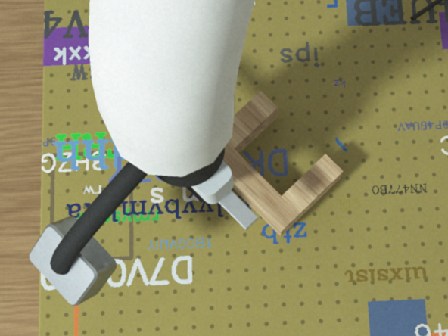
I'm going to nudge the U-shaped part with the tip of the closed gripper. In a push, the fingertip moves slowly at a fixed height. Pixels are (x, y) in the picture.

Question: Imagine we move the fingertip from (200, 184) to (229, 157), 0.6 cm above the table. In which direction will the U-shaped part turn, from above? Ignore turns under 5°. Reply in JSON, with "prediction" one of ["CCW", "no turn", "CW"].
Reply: {"prediction": "CW"}
